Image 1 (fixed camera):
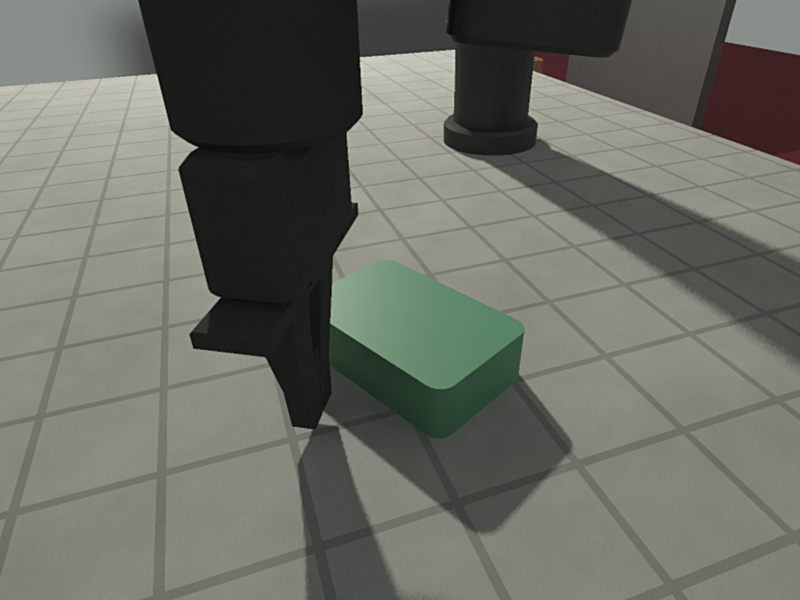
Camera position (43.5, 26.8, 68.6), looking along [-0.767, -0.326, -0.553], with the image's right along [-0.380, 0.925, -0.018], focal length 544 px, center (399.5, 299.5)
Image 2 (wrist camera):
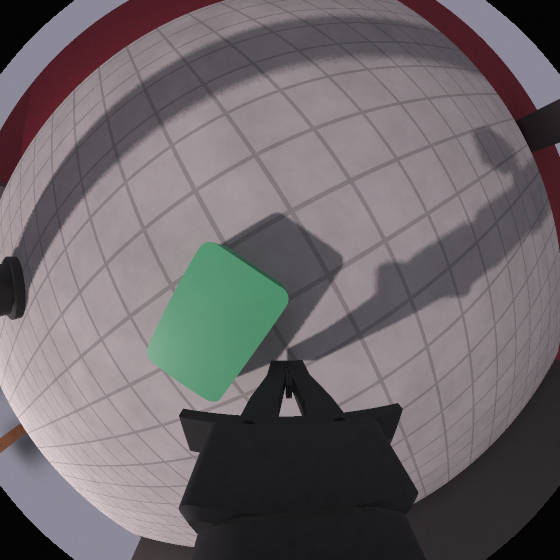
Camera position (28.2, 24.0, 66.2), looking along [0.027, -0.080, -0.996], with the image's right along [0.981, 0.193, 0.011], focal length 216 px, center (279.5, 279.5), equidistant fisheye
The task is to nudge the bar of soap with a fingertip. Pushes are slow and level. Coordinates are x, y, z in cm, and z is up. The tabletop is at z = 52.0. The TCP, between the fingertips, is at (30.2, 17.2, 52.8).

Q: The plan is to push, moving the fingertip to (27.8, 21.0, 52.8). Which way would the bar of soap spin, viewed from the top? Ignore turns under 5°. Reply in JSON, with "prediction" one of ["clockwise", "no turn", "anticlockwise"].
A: {"prediction": "anticlockwise"}
